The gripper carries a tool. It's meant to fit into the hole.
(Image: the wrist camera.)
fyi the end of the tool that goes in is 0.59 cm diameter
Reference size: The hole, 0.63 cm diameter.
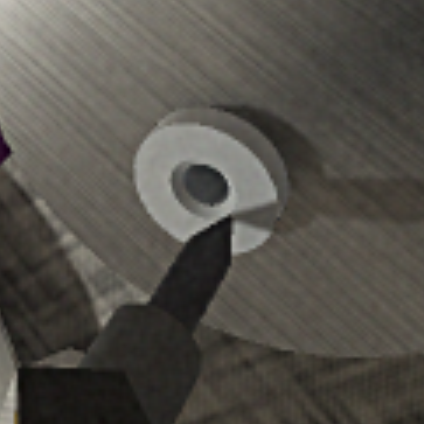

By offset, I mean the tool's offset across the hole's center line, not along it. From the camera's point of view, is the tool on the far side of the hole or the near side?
The far side
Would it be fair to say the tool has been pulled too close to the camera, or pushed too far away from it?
pushed
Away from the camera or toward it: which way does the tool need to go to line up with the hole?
toward
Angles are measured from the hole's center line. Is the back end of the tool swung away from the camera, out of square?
Yes
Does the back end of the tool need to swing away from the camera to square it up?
No
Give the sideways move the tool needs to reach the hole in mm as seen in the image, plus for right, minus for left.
-4.6 mm
